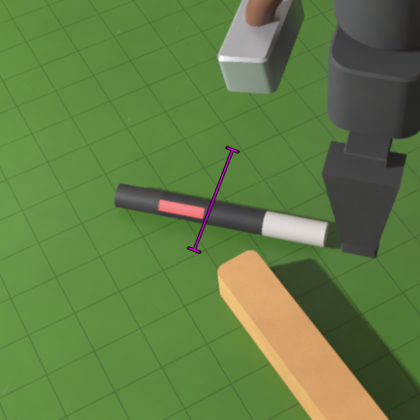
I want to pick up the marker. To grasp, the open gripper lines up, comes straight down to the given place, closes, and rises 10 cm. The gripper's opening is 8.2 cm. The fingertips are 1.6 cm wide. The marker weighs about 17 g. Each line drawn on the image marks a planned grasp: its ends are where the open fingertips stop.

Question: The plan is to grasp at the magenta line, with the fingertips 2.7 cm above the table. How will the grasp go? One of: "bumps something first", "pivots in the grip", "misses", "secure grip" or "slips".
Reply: misses
